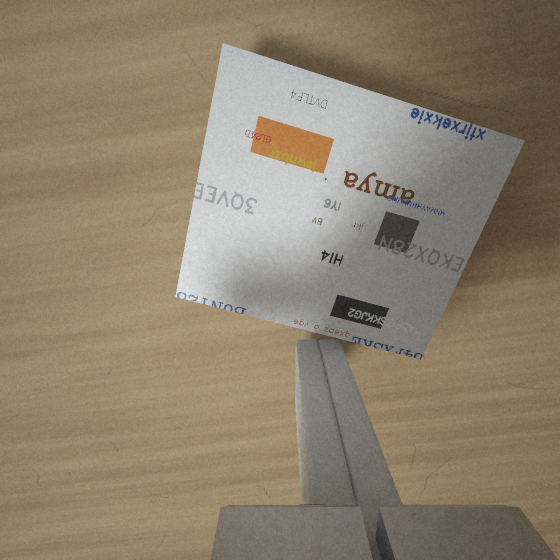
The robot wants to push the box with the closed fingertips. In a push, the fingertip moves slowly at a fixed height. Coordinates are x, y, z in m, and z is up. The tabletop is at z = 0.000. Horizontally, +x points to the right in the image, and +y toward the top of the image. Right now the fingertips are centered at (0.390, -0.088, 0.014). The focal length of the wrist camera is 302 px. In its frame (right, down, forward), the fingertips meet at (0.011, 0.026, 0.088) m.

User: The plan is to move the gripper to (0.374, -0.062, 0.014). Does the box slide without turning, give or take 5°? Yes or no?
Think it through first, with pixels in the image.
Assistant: The push goes from (316, 370) to (258, 285).
In the image, it goes mostly up.
The center of mass is at (329, 220).
The push's line passes left of the center of mass.
Pushing up, left of the center of mass, turns it clockwise.
Answer: No
